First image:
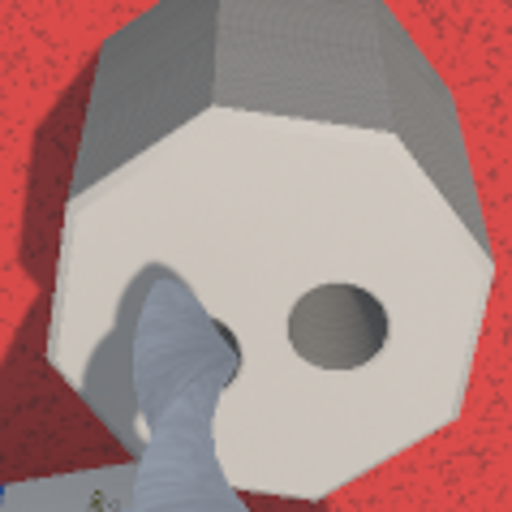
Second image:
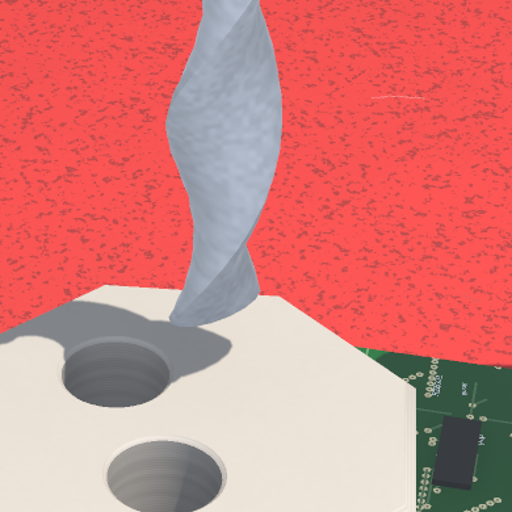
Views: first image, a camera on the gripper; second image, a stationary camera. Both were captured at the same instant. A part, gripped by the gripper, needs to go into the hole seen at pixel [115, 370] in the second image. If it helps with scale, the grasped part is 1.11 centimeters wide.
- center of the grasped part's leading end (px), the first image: (184, 317)
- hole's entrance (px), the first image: (190, 359)
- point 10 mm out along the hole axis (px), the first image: (187, 405)
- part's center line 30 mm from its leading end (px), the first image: (190, 477)
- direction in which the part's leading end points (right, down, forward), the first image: [-0.03, -0.40, 0.91]
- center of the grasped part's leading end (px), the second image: (214, 303)
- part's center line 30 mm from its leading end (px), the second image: (227, 54)
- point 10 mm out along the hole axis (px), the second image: (116, 294)
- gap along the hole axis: 8.2 mm
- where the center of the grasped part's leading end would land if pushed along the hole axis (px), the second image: (211, 366)
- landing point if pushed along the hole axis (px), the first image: (186, 281)

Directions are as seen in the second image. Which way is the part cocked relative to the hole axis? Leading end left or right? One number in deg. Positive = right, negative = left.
1

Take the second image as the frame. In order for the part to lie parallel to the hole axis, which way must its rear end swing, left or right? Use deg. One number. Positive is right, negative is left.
1

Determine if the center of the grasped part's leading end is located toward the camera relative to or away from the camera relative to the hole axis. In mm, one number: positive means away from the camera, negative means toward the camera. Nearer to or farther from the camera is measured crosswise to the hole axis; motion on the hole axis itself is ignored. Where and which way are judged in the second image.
1.3

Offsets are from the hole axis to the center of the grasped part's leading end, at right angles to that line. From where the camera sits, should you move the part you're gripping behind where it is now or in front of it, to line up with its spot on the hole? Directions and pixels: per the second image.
In front

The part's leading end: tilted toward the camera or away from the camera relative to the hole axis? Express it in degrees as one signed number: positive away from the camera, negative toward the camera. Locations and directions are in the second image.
3
